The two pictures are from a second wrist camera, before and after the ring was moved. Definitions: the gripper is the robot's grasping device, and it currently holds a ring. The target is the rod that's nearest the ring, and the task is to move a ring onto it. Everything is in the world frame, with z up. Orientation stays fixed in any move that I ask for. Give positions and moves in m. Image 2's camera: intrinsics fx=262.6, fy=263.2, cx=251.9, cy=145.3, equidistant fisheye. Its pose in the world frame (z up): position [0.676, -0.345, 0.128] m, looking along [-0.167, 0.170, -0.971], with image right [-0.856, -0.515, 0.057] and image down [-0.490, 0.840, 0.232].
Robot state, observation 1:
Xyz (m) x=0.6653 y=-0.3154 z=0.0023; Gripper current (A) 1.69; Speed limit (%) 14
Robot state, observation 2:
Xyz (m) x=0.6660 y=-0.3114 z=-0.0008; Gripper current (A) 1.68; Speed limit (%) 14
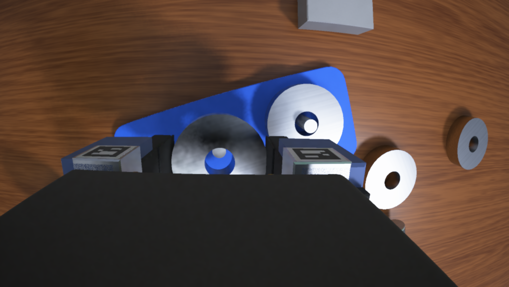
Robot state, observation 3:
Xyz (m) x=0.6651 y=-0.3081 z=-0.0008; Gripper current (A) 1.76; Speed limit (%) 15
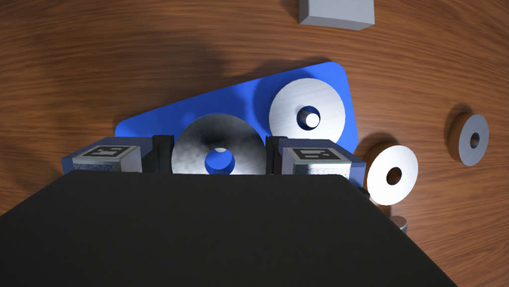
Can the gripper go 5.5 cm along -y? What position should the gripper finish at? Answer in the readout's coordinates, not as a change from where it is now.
x=0.6651 y=-0.3631 z=-0.0008
